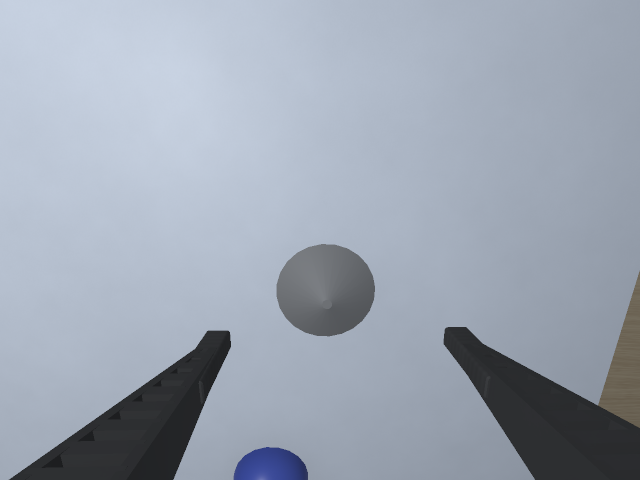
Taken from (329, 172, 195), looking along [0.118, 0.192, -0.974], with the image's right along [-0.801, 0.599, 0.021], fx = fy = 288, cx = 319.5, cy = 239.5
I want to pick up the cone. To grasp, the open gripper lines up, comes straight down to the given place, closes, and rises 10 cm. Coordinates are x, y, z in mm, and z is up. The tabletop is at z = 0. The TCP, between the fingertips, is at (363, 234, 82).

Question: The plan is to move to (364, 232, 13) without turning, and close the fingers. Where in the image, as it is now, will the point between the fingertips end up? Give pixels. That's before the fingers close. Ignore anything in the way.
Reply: (326, 279)

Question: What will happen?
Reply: It slips out as the fingers close.

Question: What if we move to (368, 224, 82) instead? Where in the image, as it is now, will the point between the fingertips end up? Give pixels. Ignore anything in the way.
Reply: (314, 327)

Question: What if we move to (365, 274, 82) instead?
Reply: (384, 401)
